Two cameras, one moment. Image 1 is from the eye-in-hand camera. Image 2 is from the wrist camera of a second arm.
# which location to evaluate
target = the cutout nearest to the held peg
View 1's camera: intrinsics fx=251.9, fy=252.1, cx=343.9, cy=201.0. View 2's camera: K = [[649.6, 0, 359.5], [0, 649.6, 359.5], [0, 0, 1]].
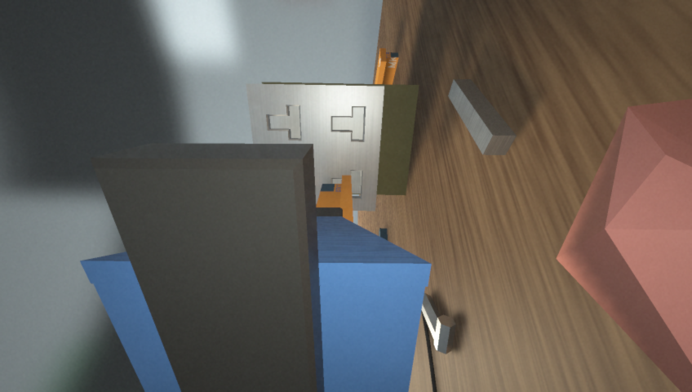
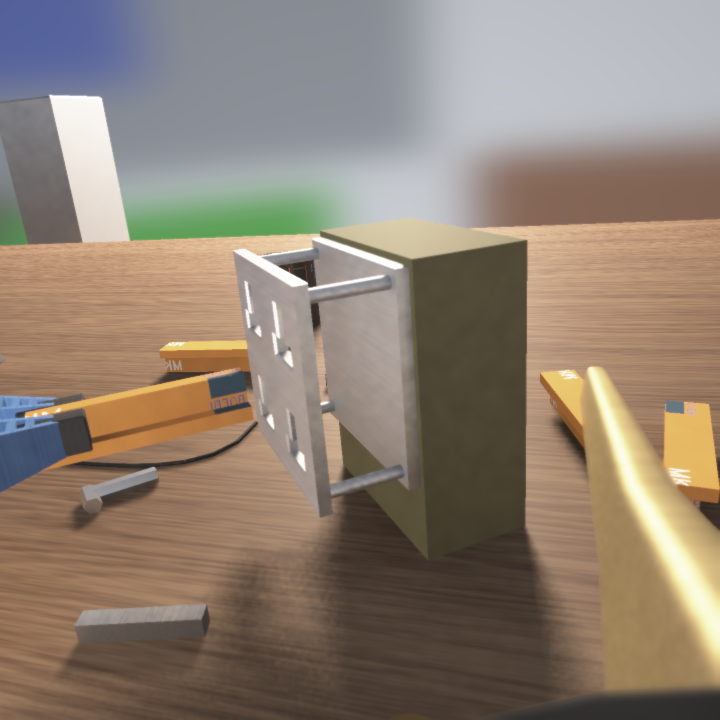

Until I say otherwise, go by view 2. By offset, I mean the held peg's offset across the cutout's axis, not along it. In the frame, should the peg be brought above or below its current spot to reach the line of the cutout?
Below
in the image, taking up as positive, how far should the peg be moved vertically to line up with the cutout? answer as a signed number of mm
-6.1 mm
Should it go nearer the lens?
No
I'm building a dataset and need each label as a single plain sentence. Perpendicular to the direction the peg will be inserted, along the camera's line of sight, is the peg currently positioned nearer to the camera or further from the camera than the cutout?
It is positioned nearer to the camera.
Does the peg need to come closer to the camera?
No.
